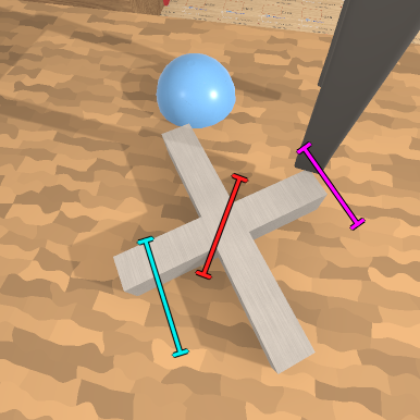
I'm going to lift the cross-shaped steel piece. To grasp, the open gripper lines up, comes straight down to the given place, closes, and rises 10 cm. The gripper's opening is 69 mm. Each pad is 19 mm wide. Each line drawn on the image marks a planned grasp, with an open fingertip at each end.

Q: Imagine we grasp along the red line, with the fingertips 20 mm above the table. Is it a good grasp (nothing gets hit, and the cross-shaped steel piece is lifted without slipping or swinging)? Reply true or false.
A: true
